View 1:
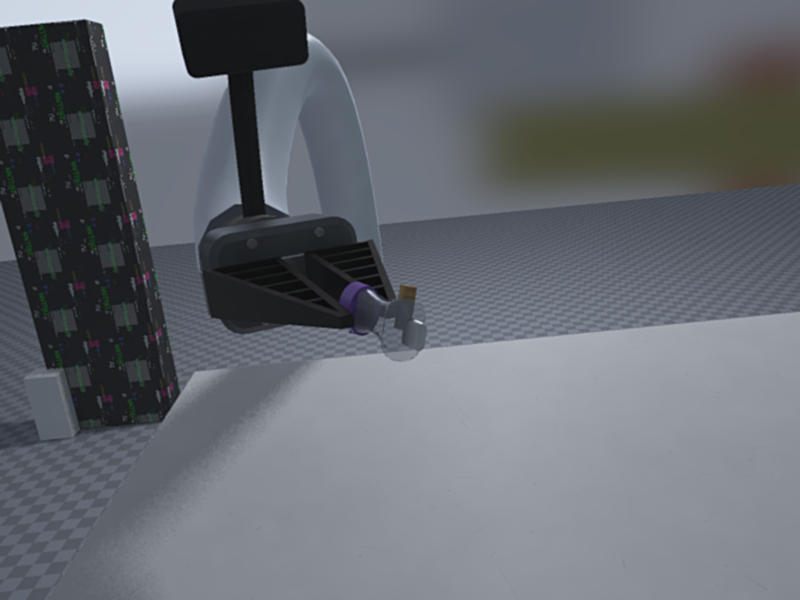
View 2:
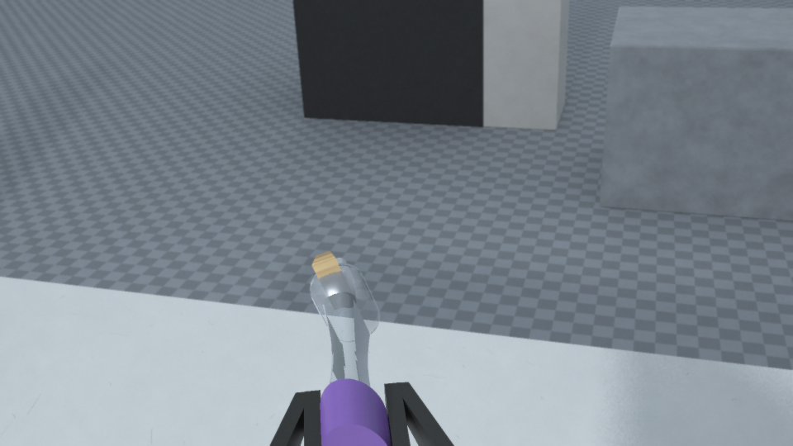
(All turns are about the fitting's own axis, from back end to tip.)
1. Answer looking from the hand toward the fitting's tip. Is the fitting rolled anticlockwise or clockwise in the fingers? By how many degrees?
17° anticlockwise

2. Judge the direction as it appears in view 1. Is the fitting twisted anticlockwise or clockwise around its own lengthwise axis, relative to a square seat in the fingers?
Clockwise

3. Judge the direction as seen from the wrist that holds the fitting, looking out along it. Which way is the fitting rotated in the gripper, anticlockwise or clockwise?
Anticlockwise
